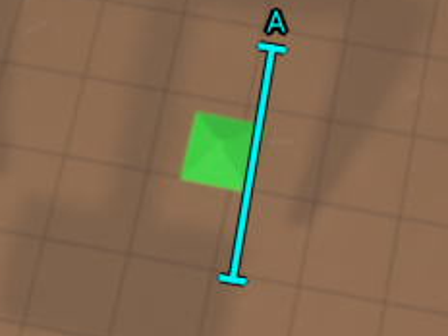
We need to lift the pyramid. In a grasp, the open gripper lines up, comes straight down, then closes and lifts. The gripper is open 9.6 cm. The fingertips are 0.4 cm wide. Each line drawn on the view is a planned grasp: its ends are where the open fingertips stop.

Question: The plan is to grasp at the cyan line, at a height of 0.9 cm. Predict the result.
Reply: The fingers miss it, and close on air.
